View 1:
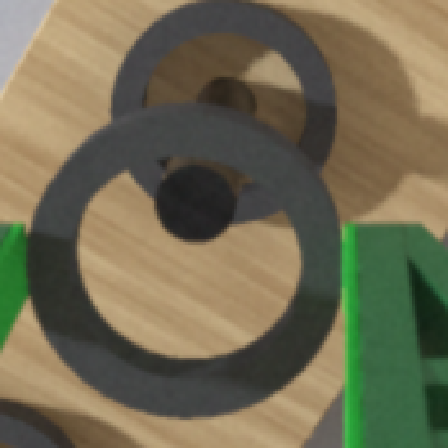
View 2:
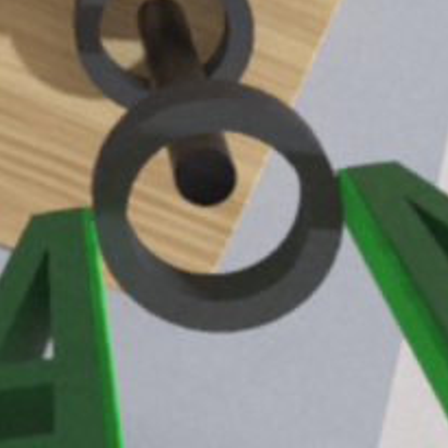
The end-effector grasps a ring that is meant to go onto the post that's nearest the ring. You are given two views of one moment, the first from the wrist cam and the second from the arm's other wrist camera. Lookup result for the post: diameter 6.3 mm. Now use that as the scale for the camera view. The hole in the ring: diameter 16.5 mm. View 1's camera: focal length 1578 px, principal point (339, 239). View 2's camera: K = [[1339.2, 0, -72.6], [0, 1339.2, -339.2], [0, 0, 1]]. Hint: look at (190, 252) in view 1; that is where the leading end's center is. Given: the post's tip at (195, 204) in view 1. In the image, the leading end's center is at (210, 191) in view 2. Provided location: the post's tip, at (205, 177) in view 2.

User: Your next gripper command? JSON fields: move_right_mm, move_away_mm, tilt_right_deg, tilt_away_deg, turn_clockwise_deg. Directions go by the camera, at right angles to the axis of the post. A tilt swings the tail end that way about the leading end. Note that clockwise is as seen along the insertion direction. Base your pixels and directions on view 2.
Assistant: {"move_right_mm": -0.1, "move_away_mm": 2.0, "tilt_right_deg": 0, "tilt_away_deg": 0, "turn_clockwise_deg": 0}

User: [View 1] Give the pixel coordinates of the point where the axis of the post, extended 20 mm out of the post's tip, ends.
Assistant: (171, 279)

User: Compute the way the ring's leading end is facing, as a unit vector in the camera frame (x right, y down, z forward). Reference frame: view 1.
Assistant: [-0.01, -0.26, 0.96]

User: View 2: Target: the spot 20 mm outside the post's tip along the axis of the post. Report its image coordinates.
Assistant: (239, 295)

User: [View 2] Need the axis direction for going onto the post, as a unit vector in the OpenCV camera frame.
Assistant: [0.06, -0.12, 0.99]

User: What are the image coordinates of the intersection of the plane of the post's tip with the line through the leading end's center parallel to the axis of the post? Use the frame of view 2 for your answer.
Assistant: (201, 158)

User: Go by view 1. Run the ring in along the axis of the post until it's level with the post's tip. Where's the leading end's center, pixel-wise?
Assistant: (197, 230)

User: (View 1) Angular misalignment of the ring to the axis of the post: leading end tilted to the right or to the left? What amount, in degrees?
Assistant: 0°
